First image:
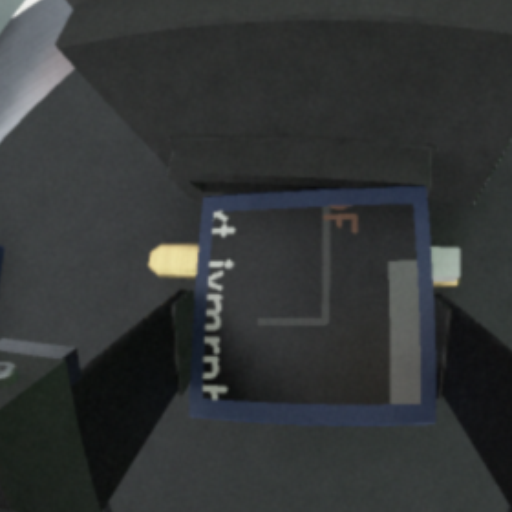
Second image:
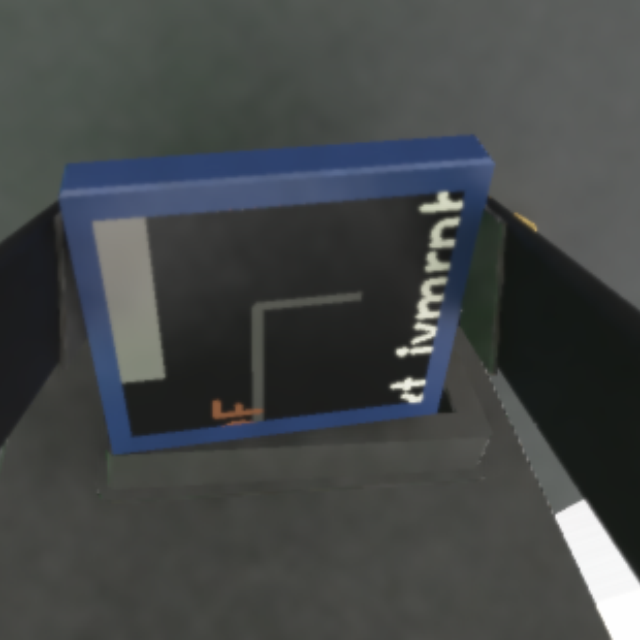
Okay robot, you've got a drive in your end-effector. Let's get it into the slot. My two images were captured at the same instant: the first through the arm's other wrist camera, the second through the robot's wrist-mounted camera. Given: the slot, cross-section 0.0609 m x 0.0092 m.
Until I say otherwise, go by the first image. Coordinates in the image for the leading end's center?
(312, 194)

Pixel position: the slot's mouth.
(296, 192)

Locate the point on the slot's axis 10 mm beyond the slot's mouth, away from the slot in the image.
(291, 225)

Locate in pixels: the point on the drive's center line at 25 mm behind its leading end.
(311, 287)

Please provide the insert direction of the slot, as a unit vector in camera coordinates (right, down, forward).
[0.11, -0.96, 0.24]

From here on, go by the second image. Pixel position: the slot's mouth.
(300, 396)

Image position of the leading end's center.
(277, 417)

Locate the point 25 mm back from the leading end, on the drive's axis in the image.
(279, 325)

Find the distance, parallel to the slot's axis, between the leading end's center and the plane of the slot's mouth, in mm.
3 mm

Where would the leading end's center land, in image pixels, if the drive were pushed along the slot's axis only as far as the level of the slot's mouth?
(275, 428)

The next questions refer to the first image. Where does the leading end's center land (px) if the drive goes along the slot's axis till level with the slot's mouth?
(314, 183)

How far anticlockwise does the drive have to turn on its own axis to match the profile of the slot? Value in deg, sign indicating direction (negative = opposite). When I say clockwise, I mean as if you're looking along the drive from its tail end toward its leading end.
-1.2

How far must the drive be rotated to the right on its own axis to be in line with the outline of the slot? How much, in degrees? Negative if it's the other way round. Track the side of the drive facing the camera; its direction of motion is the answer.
1.2

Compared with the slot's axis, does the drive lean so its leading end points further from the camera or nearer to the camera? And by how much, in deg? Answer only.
further, 2.3°

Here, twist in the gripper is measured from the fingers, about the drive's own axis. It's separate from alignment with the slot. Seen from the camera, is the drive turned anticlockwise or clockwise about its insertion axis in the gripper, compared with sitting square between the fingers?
Anticlockwise

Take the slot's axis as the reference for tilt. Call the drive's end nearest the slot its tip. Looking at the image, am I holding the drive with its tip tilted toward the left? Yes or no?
Yes

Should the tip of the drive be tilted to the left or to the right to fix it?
The tip should be tilted to the right.

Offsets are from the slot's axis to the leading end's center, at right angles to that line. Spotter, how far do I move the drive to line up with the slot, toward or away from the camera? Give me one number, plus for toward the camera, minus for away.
-8 mm

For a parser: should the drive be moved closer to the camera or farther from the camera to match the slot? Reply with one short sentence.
It should be moved farther from the camera.

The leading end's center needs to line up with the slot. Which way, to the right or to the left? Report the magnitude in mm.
left, 5 mm

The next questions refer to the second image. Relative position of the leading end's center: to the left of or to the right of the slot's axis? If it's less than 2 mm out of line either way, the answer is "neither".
left

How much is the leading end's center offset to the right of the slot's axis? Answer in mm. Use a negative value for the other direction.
-4
